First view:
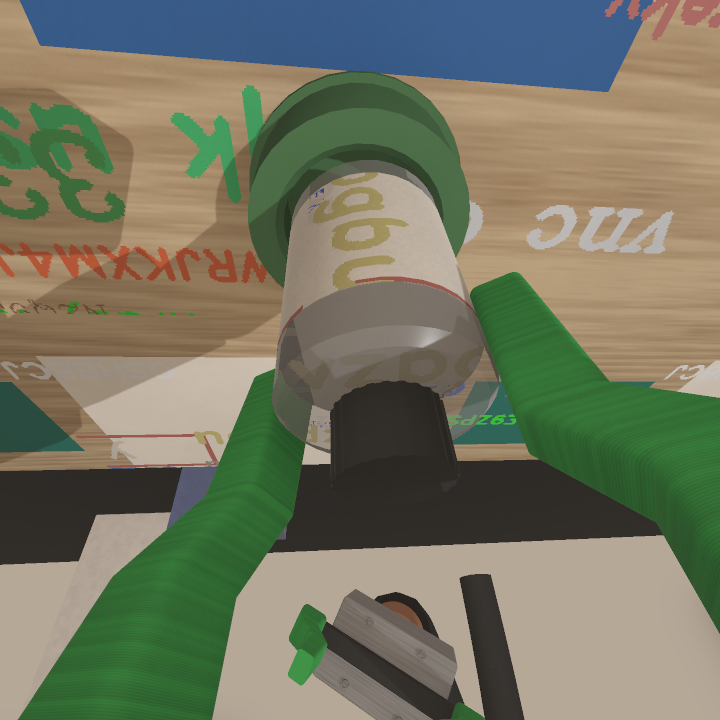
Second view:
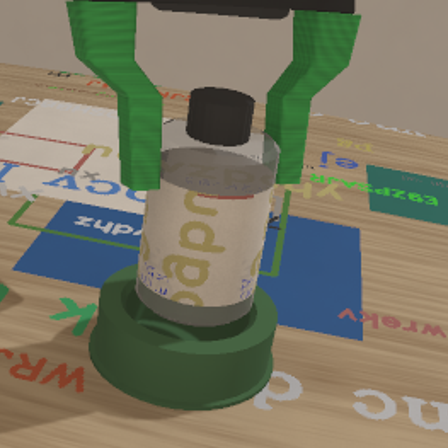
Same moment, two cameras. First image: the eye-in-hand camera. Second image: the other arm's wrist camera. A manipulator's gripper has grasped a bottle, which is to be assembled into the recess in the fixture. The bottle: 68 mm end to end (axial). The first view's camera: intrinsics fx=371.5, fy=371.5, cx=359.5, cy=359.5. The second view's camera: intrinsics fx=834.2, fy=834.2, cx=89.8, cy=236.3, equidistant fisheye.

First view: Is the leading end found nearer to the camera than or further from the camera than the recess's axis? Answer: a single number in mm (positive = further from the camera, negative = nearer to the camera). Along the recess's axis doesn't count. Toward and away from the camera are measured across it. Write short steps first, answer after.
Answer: The first view: leading end at (364, 232), recess at (360, 233)
The second view: leading end at (193, 297), recess at (189, 302)
Let g be the gap along the axis, d the offset away from the first view's camera, and s the offset to the right in the first view
s ≈ 1.2 mm
In the first view it looks -0.1 mm out along the axis: 0.52 g + 0.85 d - 0.01 s = -0.1
In the second view it looks 1.8 mm out along the axis: 0.86 g - 0.5 d + 0.05 s = 1.8
Solving: g = 1.4 mm, d = -1.0 mm
So: -1.0
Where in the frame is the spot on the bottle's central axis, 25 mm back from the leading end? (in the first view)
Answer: (372, 294)
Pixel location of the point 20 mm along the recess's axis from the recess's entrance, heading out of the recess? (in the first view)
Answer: (365, 280)
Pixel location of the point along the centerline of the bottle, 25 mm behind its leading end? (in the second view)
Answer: (204, 228)
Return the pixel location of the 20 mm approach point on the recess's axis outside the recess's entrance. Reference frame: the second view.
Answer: (197, 248)
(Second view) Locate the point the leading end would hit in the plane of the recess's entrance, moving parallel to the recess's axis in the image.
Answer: (192, 301)
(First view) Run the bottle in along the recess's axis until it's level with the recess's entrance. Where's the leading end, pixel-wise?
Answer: (364, 229)
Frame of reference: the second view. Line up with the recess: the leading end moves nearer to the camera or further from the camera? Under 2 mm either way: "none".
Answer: none
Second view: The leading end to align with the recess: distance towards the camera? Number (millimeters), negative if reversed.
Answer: 1.2
